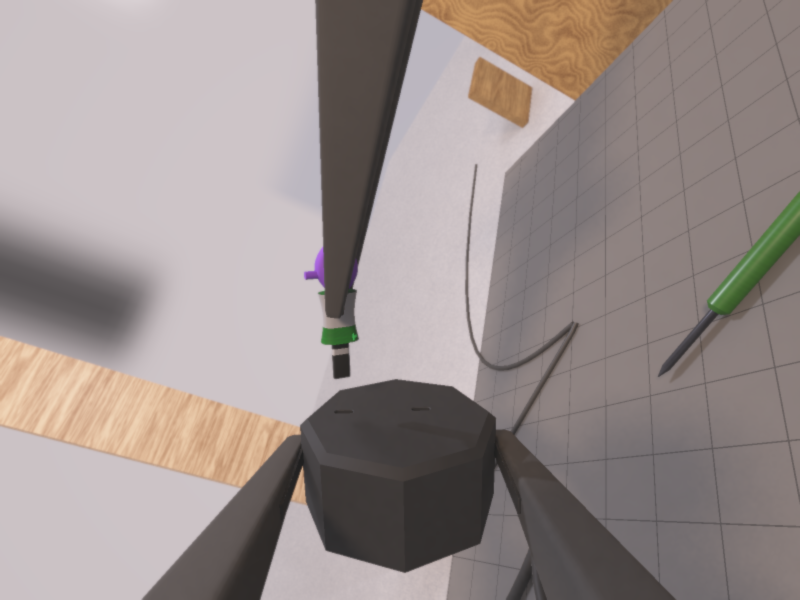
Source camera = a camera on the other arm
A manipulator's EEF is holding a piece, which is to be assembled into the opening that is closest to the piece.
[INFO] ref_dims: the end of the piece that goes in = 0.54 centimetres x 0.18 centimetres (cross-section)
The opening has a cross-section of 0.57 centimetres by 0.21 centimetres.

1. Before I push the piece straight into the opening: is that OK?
Not yet. Twist the piece 19.3° clockwise, as seen from its rear end. Then guide it straight in.
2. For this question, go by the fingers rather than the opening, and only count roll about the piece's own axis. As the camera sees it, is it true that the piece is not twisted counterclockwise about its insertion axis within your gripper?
No
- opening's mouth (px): [344, 411]
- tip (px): [342, 377]
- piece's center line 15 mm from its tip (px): [339, 330]
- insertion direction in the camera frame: [0.02, 0.97, 0.23]
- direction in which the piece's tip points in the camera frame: [0.02, 0.97, 0.23]
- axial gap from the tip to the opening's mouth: 11.4 mm
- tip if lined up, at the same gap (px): [342, 377]
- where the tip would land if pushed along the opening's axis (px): [343, 411]
